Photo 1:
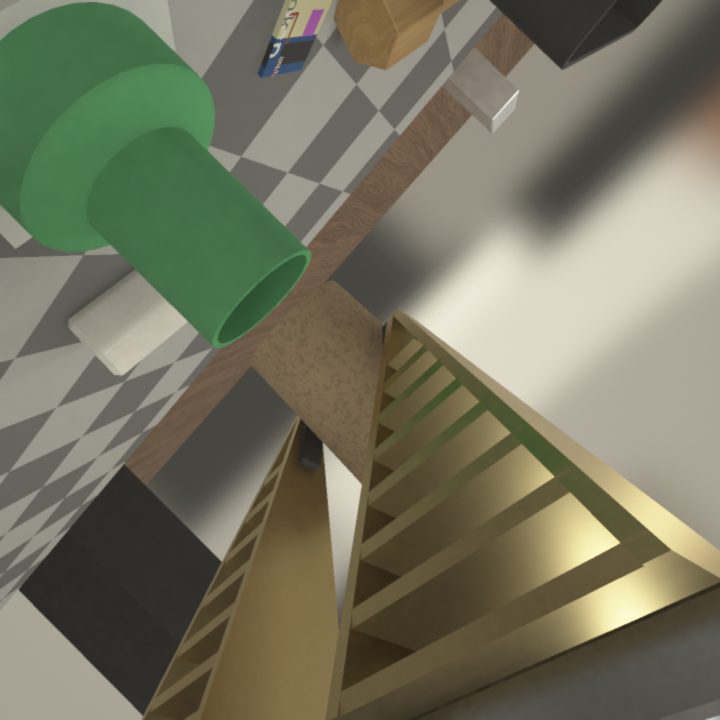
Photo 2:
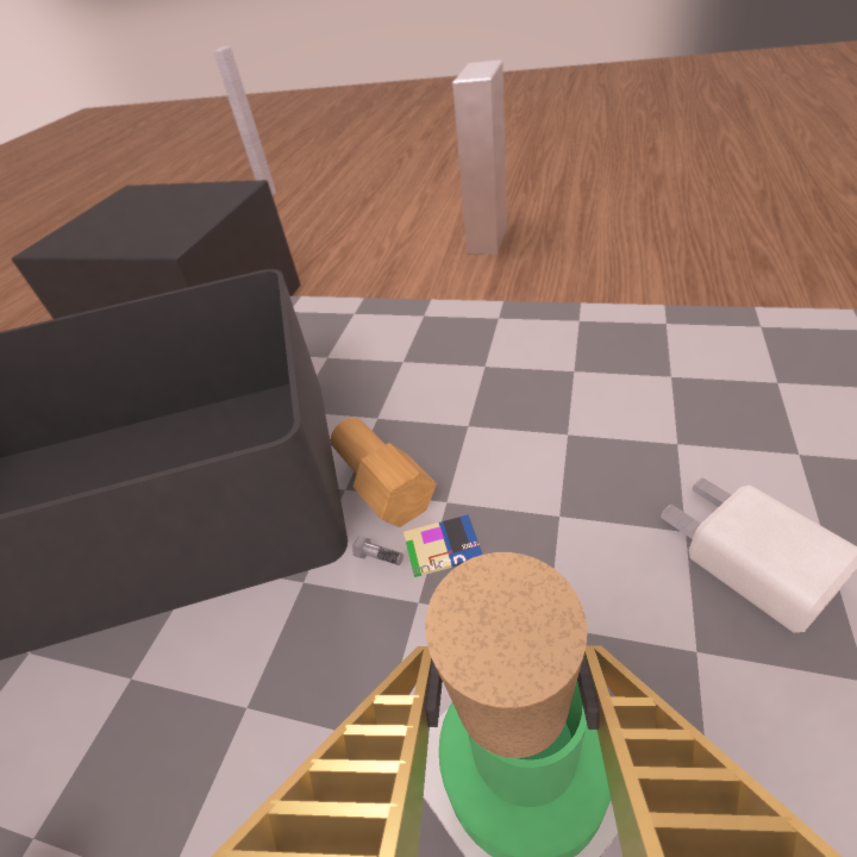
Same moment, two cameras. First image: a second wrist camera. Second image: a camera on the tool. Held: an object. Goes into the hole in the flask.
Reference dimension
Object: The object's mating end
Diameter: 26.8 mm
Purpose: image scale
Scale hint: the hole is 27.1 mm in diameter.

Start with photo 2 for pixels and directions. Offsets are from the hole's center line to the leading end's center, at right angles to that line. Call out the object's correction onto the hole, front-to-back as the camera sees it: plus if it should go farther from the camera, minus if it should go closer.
+3.0 mm
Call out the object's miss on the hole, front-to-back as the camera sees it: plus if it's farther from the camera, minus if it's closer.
-3.0 mm
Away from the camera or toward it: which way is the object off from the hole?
toward
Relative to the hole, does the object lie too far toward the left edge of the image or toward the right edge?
It lies too far toward the left edge.
